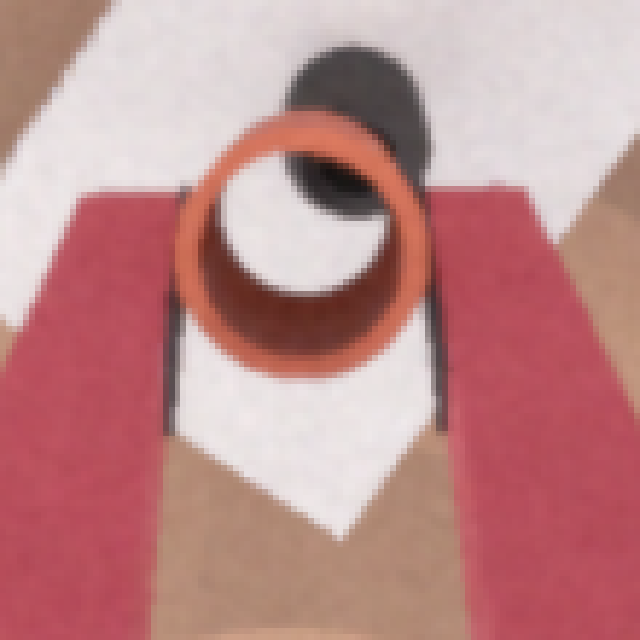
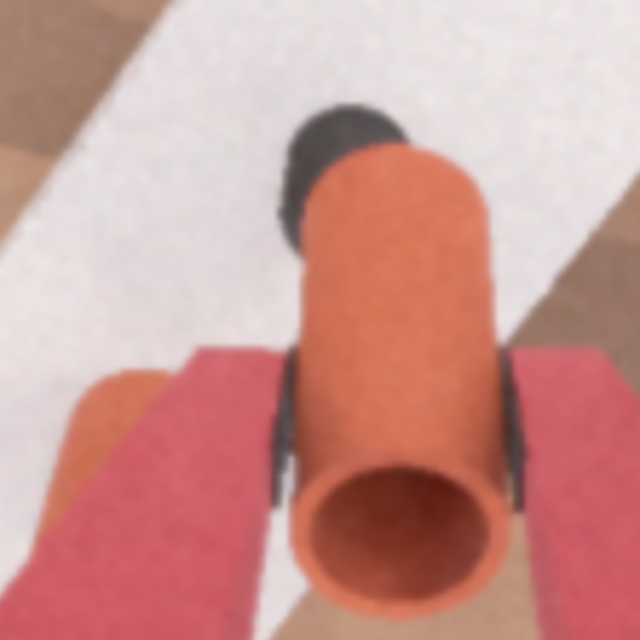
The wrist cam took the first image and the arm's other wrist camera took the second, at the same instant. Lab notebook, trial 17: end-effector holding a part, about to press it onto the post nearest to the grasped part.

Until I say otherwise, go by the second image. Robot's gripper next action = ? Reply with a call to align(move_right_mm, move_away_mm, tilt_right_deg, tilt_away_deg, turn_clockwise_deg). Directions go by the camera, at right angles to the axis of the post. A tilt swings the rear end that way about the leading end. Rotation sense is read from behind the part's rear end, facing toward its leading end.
align(-4.2, 2.8, -1, -12, 0)
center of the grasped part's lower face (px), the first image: [304, 209]
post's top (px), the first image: [358, 159]
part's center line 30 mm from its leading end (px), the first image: [302, 241]
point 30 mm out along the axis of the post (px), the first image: [370, 271]
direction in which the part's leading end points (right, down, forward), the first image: [0.04, 0.01, 1.00]
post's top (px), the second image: [347, 229]
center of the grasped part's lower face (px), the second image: [397, 222]
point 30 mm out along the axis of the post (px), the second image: [338, 378]
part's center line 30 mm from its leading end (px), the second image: [398, 446]
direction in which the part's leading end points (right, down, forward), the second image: [-0.03, -0.57, 0.82]
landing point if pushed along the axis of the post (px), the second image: [397, 200]
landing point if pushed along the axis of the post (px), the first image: [304, 192]
